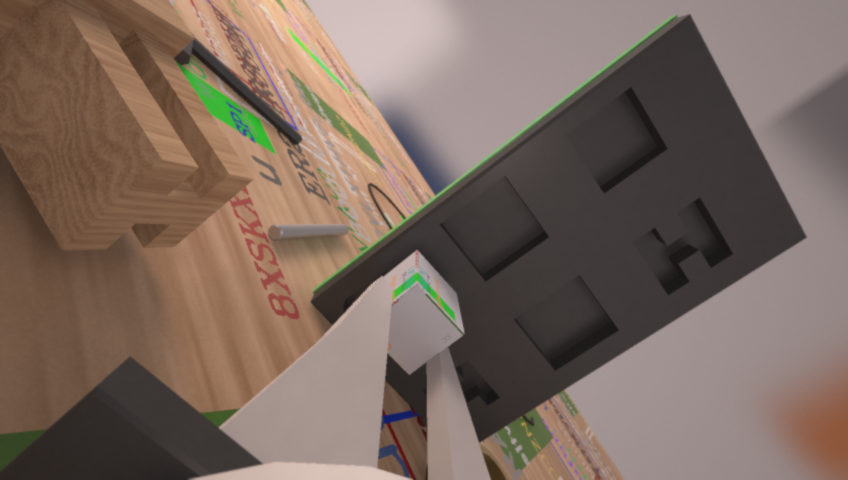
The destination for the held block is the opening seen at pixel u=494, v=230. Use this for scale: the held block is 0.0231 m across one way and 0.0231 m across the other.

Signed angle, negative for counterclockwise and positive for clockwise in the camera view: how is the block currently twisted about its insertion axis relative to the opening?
-2°

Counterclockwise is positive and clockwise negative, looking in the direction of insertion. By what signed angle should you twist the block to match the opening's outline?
-2°

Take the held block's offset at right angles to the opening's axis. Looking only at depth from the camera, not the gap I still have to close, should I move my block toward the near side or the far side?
Toward the near side.

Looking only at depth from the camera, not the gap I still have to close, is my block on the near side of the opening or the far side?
It's on the far side.

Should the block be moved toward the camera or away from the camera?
toward the camera

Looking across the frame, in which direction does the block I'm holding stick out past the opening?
To the left.
